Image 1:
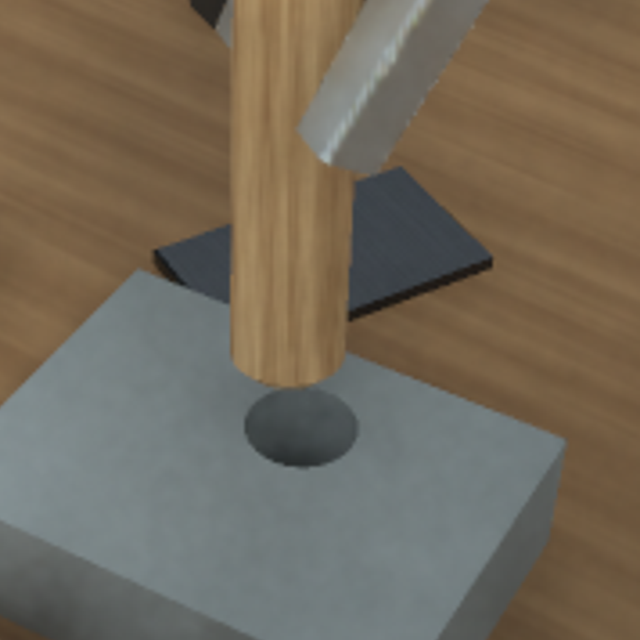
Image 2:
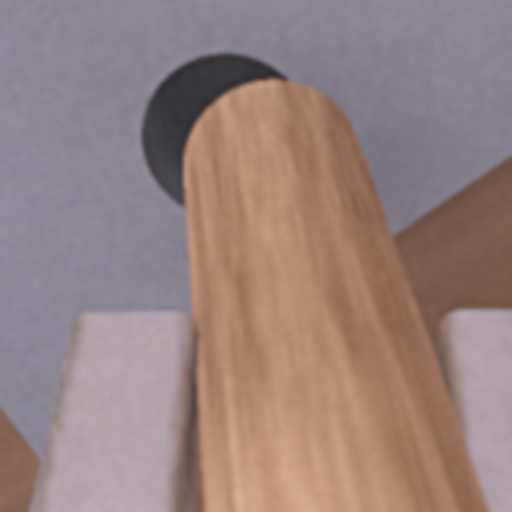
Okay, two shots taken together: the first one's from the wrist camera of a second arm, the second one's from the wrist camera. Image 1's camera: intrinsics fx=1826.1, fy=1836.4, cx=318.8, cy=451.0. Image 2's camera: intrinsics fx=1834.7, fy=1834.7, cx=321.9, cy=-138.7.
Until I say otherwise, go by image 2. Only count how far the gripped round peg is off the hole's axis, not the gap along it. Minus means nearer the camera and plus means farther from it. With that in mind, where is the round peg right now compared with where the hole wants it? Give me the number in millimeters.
-1 mm
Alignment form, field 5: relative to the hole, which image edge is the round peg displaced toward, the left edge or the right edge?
Right edge
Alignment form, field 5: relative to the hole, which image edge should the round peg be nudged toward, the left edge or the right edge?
Left edge
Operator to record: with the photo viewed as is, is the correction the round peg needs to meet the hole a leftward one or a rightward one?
Leftward
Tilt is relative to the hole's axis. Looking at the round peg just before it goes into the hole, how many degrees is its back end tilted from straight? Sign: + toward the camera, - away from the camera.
-2°
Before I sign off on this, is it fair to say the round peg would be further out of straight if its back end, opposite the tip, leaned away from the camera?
Yes
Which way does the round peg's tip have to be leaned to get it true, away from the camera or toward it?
Away
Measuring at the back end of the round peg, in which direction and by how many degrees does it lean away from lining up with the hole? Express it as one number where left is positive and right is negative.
-7°
